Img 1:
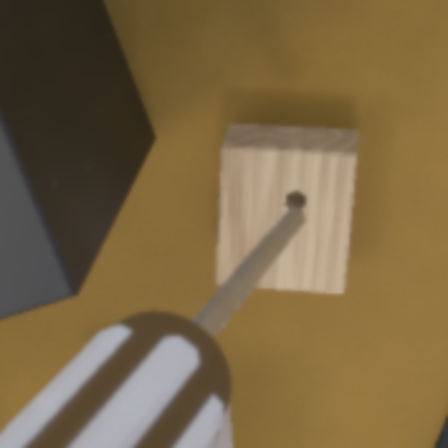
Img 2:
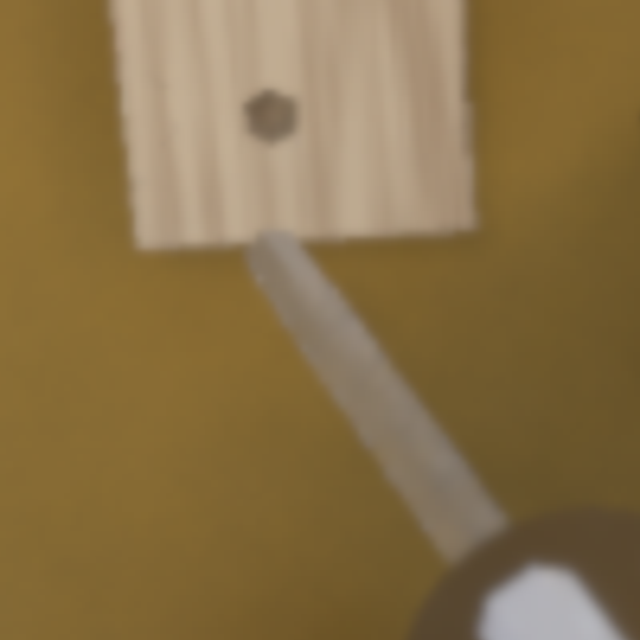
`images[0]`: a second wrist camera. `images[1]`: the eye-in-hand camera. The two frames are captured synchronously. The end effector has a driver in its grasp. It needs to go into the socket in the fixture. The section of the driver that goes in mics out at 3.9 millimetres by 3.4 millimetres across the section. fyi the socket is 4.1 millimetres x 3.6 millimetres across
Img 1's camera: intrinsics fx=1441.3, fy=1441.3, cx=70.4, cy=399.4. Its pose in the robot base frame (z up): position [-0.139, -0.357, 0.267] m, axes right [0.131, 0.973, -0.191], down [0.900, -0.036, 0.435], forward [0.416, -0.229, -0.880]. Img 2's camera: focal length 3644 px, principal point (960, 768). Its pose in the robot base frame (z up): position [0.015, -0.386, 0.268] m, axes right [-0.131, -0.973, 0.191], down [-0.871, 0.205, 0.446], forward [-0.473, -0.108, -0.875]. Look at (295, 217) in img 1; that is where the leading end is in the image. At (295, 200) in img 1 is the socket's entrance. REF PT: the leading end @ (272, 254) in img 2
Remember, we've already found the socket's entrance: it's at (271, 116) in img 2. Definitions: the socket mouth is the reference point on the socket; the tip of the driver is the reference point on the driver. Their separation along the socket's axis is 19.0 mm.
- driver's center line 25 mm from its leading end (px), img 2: (365, 384)

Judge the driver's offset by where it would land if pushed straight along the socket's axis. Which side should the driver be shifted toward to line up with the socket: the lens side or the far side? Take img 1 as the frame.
the far side
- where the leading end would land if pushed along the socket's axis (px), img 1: (301, 182)
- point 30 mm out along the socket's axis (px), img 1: (285, 259)

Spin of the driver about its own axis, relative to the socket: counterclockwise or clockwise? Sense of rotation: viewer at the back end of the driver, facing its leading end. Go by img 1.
counterclockwise
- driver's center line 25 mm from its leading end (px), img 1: (254, 266)
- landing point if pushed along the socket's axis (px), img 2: (265, 166)
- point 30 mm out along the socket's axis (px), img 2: (284, 257)
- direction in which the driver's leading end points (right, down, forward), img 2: [-0.38, -0.43, 0.82]

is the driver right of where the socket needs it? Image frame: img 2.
no

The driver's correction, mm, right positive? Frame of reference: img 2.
1 mm
